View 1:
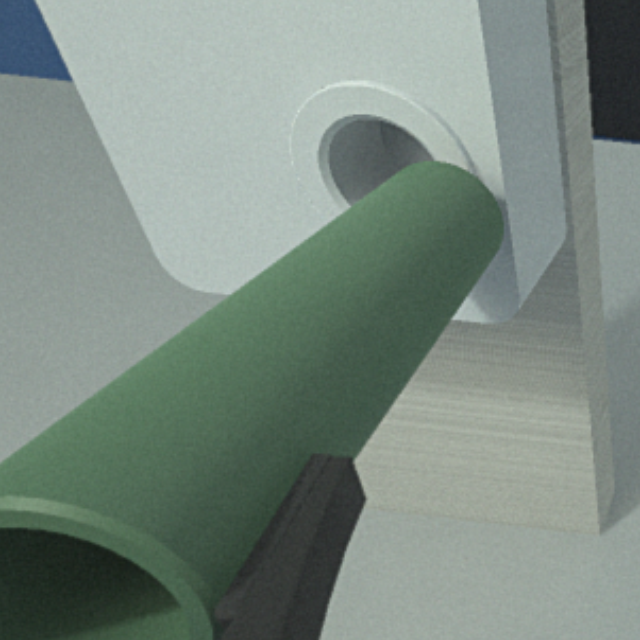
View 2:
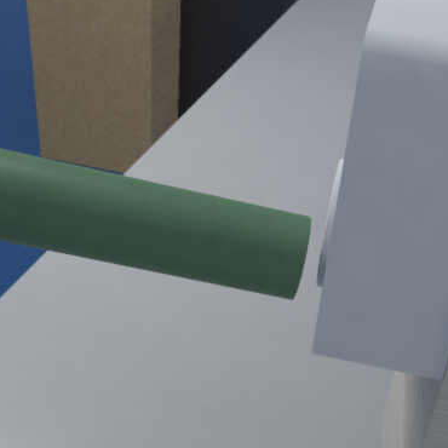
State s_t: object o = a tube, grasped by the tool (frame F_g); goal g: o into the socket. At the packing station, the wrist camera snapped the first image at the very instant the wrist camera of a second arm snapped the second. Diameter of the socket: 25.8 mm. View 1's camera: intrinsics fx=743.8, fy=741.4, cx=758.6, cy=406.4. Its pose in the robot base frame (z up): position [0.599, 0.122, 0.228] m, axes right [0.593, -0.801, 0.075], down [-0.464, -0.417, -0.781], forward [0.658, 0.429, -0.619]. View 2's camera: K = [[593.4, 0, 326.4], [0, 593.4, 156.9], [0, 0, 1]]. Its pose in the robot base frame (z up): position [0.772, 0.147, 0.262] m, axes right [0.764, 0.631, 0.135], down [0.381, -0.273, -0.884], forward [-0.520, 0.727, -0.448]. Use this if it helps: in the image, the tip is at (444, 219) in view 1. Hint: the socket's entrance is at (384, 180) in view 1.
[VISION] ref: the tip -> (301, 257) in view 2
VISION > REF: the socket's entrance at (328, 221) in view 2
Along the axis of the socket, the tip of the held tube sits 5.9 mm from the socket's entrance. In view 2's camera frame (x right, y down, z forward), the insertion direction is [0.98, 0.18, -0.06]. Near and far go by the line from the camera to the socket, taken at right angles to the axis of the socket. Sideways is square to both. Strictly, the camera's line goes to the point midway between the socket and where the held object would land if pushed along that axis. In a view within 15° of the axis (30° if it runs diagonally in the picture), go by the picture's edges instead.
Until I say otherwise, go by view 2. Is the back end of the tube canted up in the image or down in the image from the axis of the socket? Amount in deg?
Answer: Up, 1°

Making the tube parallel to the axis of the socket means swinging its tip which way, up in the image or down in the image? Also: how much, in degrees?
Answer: Up, 1°
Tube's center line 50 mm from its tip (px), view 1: (351, 316)
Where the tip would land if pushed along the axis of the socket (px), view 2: (320, 261)
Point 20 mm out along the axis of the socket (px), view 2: (267, 209)
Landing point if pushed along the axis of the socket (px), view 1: (455, 209)

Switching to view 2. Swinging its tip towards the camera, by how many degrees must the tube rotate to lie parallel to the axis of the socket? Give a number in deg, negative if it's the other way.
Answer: +10

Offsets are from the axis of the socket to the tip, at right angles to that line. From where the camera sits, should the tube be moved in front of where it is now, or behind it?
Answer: behind
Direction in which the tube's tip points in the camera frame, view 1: [-0.06, -0.53, 0.85]
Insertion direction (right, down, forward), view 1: [0.08, -0.61, 0.78]
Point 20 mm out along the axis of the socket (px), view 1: (336, 218)

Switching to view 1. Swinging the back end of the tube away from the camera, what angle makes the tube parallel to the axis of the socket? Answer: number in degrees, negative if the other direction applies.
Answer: +10
